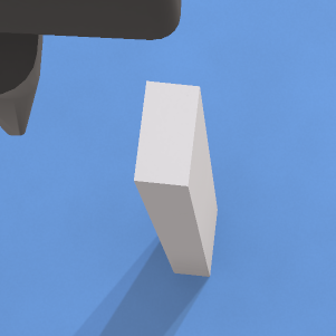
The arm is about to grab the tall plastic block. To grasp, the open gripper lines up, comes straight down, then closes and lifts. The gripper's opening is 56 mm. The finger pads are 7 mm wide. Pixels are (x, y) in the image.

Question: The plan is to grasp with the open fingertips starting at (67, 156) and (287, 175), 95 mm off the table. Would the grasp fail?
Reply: No
